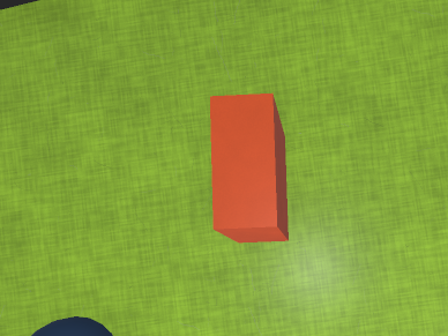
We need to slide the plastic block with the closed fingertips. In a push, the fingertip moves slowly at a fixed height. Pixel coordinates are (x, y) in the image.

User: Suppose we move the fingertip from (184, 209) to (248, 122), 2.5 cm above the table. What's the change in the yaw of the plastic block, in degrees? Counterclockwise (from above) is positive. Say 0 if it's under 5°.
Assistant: -24
